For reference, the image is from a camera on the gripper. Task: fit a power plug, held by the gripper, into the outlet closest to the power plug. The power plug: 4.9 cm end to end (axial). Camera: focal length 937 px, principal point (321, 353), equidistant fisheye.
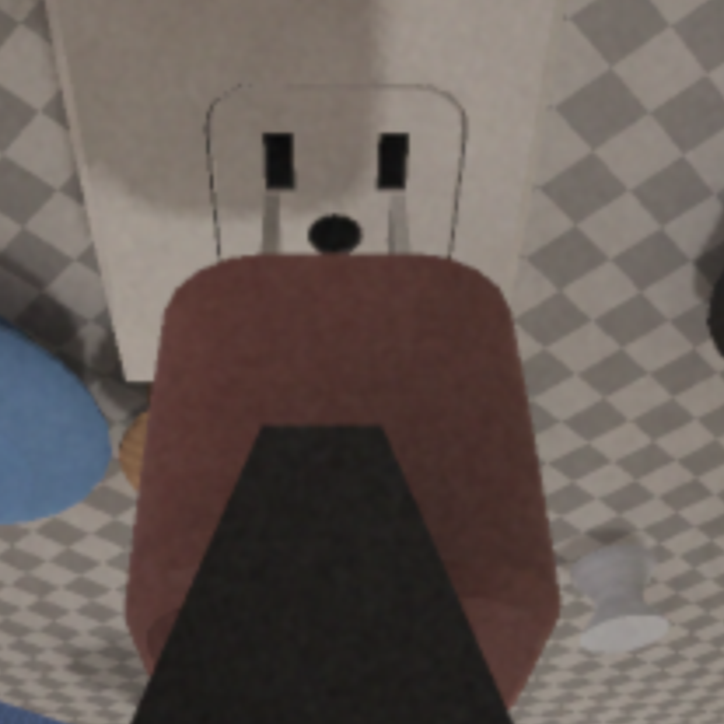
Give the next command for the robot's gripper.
It's lined up and straight, so slide it straight in.
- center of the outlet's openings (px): (335, 197)
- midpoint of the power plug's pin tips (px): (334, 252)
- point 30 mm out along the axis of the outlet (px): (338, 401)
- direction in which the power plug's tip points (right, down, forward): [0.00, -0.75, 0.66]
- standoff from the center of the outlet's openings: 10 mm
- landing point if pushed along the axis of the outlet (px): (333, 194)
